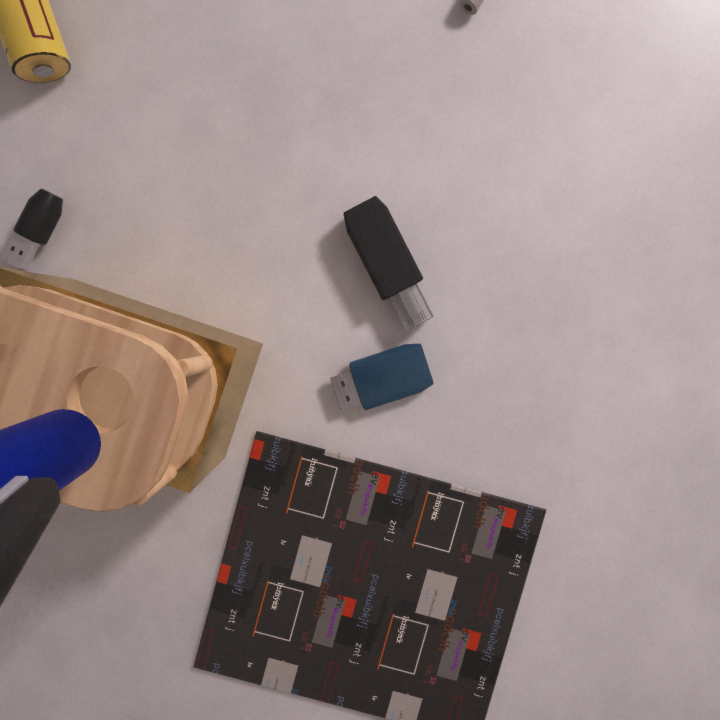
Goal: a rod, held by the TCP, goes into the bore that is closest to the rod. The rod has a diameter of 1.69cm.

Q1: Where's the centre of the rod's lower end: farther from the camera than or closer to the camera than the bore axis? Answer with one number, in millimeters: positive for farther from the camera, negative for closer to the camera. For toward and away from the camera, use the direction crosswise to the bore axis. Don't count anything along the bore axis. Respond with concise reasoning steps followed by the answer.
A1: Tip at [64, 444], bore at [100, 399]
Gap along the axis ≈ 10.3 mm
Pushed straight in, it lands at [85, 435]
Its miss has a component of 26.6 px farther from the camera
Scale that way ≈ 3.84 px/mm
Offset = 26.6 / 3.84 = 6.9 mm
Final answer: 6.9
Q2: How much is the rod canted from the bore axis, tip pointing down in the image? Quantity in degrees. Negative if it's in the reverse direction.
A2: -2
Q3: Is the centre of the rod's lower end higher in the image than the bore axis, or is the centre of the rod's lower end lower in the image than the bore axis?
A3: lower
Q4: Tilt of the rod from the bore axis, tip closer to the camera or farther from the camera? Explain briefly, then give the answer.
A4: If it were straight, the rod would be seen about 30° from end-on
It's seen about 24° from end-on
Its tail end leans 30 - 24 = 6° closer to the camera, so its tip points farther from the camera
Final answer: farther
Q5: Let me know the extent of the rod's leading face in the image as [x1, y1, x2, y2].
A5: [27, 409, 100, 478]
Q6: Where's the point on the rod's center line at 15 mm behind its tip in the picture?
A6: [35, 459]
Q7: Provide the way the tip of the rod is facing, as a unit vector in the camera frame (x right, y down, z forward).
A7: [-0.11, -0.05, 0.99]
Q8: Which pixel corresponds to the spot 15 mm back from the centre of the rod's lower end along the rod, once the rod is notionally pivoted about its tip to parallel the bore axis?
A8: [27, 458]
